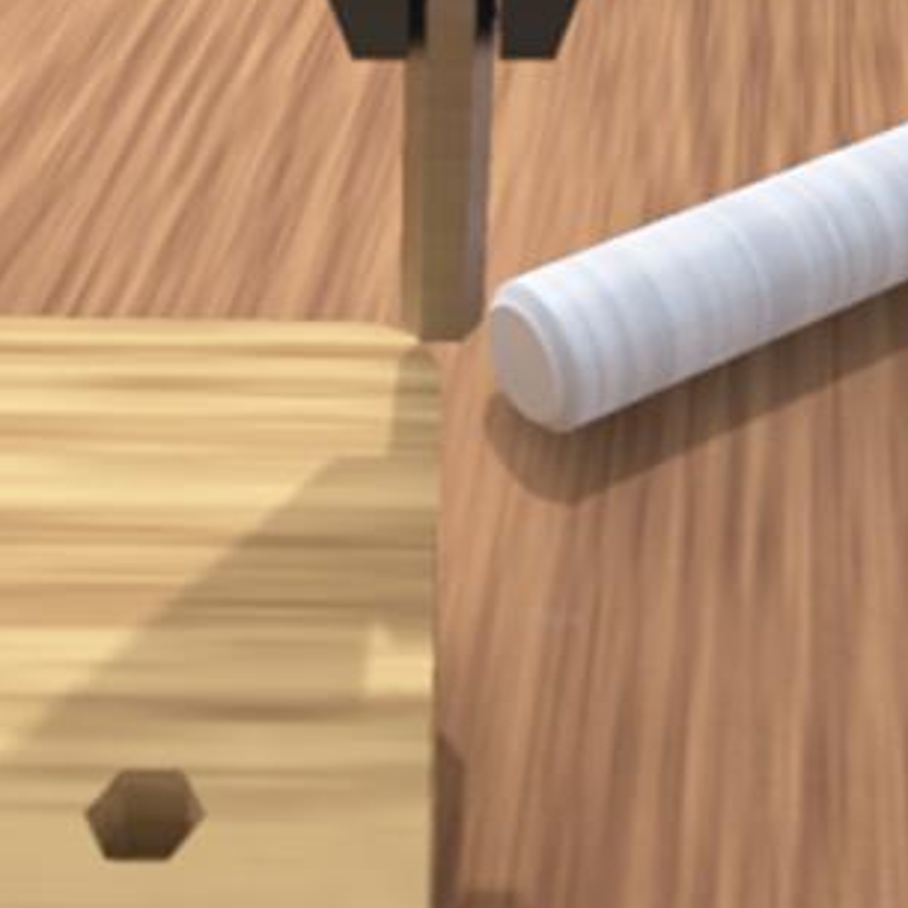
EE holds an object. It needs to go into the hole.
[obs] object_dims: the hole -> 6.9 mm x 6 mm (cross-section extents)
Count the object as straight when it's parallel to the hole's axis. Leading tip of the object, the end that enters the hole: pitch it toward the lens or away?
Away

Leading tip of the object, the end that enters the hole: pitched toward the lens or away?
Toward the lens

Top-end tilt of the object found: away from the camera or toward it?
The top end is tilted 2° away from the camera.

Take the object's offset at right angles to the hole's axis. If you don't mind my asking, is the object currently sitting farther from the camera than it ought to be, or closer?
farther

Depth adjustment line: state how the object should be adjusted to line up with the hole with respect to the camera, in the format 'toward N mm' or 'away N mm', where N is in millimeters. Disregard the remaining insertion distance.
toward 38.4 mm

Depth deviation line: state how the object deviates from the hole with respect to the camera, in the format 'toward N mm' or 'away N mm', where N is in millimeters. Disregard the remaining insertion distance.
away 38.4 mm

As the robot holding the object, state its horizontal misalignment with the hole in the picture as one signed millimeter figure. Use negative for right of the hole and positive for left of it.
-20.0 mm

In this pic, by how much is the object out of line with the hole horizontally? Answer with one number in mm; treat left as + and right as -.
-20.0 mm
